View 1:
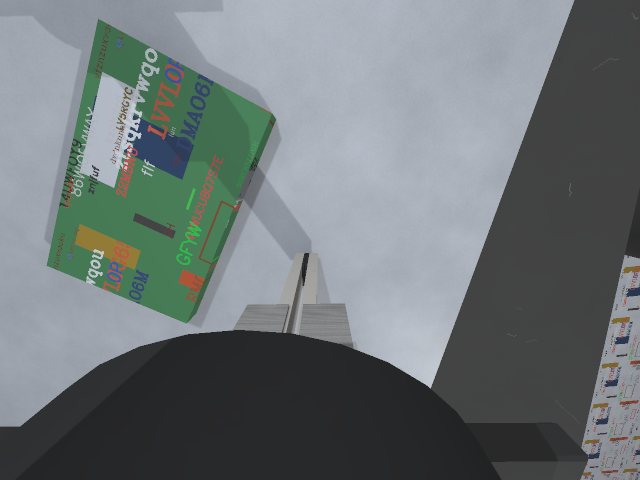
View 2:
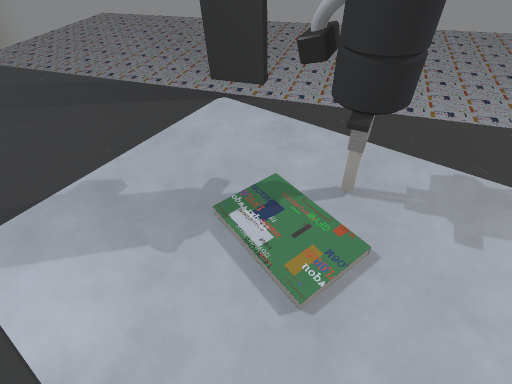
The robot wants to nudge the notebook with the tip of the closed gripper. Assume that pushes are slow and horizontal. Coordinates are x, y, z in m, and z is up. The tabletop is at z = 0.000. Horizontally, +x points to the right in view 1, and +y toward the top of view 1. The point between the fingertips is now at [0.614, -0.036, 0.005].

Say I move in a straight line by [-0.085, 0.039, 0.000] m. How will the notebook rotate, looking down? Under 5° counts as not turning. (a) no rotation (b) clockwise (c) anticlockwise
a

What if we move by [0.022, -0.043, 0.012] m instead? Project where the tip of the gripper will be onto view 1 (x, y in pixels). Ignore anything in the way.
[340, 329]

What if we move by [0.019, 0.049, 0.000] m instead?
[337, 187]
